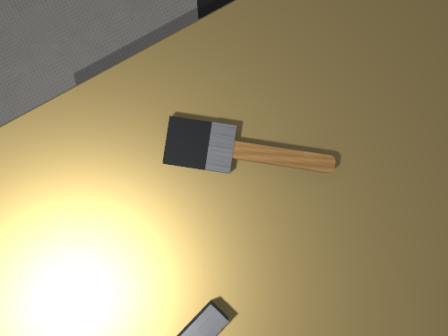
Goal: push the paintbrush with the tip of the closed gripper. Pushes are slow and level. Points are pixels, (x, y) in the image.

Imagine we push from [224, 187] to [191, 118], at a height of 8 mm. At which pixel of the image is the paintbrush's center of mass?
[231, 149]

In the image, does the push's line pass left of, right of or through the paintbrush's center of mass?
Left of it

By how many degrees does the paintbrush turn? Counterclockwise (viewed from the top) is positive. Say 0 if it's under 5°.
-27
